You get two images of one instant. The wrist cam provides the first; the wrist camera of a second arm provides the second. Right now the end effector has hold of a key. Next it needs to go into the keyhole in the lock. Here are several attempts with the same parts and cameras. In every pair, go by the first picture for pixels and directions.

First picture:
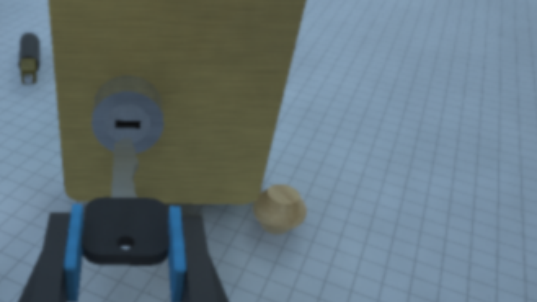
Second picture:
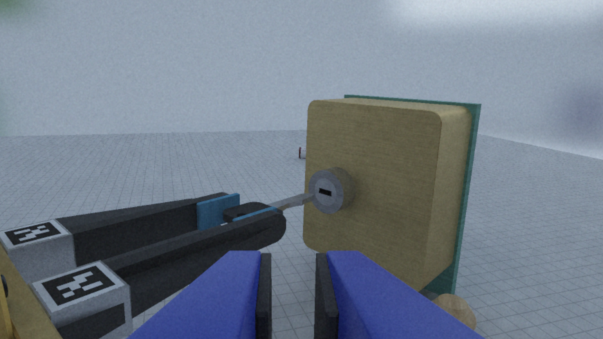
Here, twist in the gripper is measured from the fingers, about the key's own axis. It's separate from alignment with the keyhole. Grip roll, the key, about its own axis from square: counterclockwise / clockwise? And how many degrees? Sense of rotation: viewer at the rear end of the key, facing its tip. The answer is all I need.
0 deg
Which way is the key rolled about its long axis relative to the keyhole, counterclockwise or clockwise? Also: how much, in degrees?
0 deg
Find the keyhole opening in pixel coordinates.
(127,124)
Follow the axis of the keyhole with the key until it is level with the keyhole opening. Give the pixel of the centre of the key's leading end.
(127,124)

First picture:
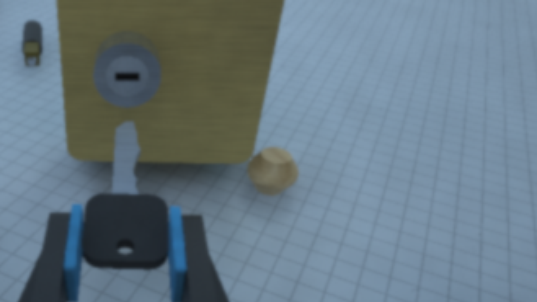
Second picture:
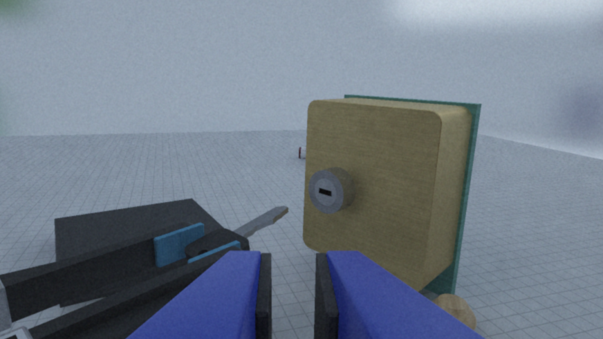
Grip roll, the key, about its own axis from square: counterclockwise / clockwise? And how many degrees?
0 deg
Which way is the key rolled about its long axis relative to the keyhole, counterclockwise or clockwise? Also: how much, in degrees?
0 deg
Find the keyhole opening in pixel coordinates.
(127,76)
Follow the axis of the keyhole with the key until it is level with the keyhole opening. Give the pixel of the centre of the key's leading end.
(130,80)

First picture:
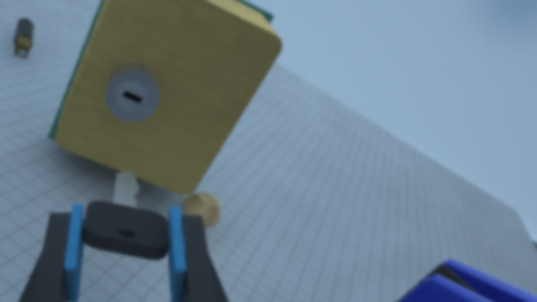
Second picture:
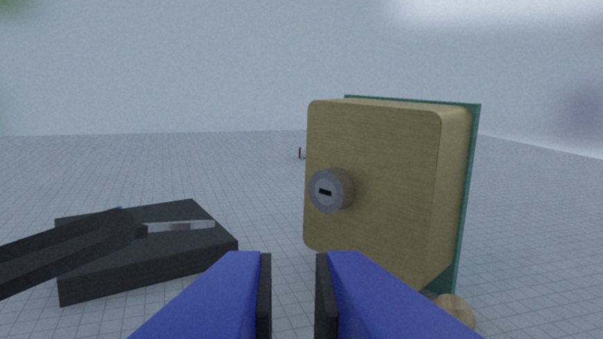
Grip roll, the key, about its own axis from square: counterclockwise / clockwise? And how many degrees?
11 deg clockwise
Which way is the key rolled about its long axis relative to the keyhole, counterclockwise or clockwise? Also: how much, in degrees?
12 deg counterclockwise
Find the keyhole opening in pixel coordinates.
(132,96)
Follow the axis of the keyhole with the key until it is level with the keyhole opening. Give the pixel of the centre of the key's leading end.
(130,92)

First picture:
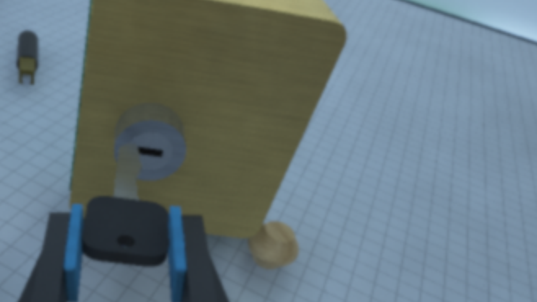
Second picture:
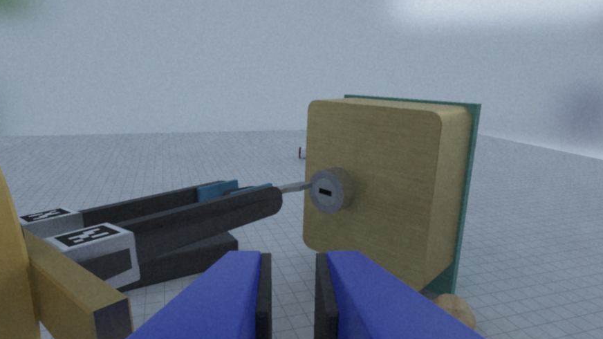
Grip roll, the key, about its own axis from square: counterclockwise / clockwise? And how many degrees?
6 deg clockwise
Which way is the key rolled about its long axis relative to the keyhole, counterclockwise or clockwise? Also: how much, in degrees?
2 deg counterclockwise
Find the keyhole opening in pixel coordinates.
(149,151)
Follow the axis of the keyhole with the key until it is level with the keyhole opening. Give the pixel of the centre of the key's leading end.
(132,139)

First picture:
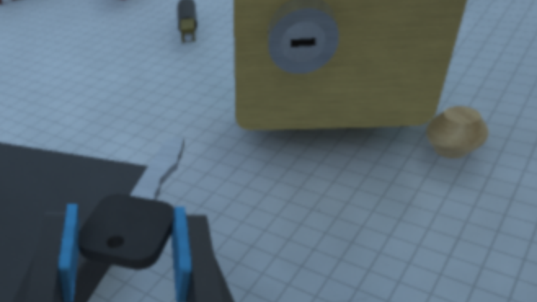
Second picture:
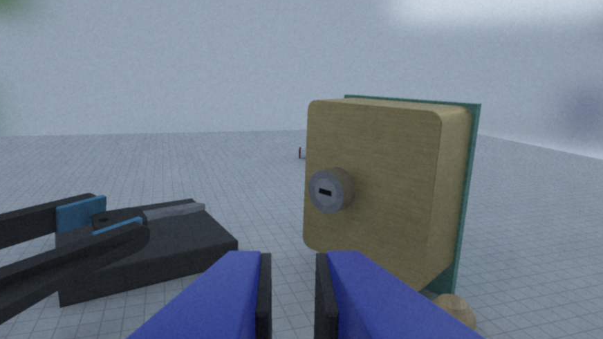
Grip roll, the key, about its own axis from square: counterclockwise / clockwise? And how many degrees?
10 deg counterclockwise
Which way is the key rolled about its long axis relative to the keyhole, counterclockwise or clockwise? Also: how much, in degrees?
1 deg clockwise
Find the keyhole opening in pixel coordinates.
(303,42)
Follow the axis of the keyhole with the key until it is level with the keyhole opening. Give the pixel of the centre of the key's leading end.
(196,64)
